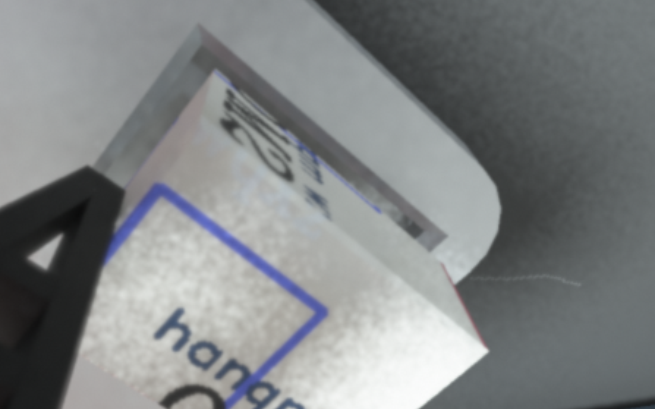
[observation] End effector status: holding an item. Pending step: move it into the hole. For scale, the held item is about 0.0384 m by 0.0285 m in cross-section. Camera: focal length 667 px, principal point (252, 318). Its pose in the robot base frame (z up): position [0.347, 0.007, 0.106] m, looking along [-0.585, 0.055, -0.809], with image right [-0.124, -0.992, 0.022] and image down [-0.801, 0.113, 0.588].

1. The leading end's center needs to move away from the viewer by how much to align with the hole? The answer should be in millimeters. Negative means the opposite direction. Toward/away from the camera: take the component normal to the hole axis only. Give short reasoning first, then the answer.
Leading end at (263, 251), hole at (250, 231)
Gap along the axis ≈ 3.4 mm
Pushed straight in, it lands at (262, 238)
Its miss has a component of 8.1 px away from the viewer
Scale that way ≈ 6.46 px/mm
Offset = 8.1 / 6.46 = 1.3 mm
Answer: -1.3
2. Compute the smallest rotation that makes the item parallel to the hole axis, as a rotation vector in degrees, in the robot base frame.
[1, -5, 0]
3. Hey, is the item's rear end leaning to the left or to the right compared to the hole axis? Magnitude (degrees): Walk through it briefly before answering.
Leading end at (263, 251)
20 mm back along its center line: (263, 331)
If it were straight, that would be at (269, 345)
The difference has a component of 5.6 px to the left
At about 9.27 px/mm, that's 5.6 / 9.27 = 0.6 mm
Its rear end leans asin(0.6 / 20) = 2° that way, so its leading end points to the right
Answer: 2° left
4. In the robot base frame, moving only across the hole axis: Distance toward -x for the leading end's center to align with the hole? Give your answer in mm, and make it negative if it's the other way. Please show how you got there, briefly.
Move to the right ≈ -1.5 mm, along [-0.07, -1.00, 0.00]
Move away from the viewer ≈ -1.2 mm, along [-1.00, 0.07, 0.00]
x: -1.5 × -0.07 + -1.2 × -1.0 = 1.3 mm
Answer: -1.3
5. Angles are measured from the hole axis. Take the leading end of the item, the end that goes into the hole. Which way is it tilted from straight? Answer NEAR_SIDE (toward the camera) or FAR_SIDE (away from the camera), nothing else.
FAR_SIDE
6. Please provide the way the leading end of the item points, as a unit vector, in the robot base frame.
[-0.09, -0.02, -1.00]
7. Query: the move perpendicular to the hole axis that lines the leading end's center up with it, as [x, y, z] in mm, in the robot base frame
[1.4, 1.4, 0.0]
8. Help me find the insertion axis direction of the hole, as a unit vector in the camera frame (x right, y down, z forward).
[-0.02, -0.59, 0.81]
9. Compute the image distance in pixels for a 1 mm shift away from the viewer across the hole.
6.5
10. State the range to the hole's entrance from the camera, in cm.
9.1 cm
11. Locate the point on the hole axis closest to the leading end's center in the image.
(251, 244)
